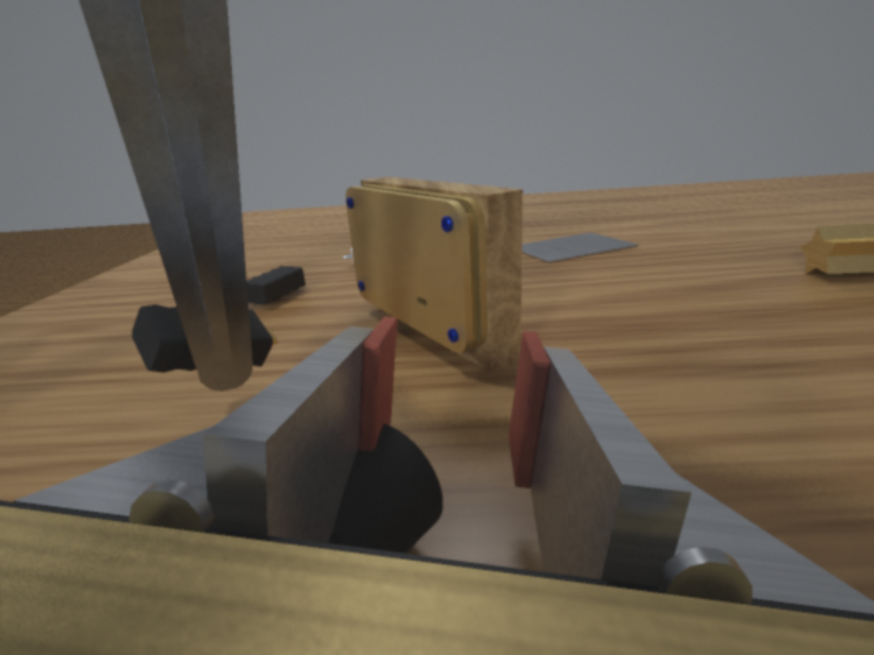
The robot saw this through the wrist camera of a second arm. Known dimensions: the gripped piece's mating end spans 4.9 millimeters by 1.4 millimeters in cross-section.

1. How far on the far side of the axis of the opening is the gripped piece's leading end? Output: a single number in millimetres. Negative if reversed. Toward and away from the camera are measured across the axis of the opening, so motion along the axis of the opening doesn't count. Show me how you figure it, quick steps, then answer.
Leading end at (273, 337), opening at (422, 301)
Gap along the axis ≈ 43.7 mm
Pushed straight in, it lands at (414, 298)
Its miss has a component of 6.5 px further from the camera
Scale that way ≈ 1.53 px/mm
Offset = 6.5 / 1.53 = 4.2 mm
So: 4.2
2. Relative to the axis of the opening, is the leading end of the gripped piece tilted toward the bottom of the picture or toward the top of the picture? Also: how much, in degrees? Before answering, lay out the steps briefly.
Leading end at (273, 337)
30 mm back along its center line: (148, 338)
If it were straight, that would be at (144, 373)
The difference has a component of 30.8 px toward the top of the picture
At about 4.5 px/mm, that's 30.8 / 4.5 = 6.8 mm
Its rear end leans asin(6.8 / 30) = 13° that way, so its leading end points toward the bottom of the picture
So: 13 degrees down
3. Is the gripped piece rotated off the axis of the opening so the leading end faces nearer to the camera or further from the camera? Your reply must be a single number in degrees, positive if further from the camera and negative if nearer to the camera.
24
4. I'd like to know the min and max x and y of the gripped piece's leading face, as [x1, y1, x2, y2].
[269, 330, 278, 344]
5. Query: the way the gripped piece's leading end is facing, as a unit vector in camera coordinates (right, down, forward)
[0.60, 0.01, 0.80]
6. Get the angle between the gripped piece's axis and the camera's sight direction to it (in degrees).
57
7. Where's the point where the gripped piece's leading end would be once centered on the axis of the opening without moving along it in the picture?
(278, 342)
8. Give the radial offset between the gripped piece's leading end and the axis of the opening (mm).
4.5
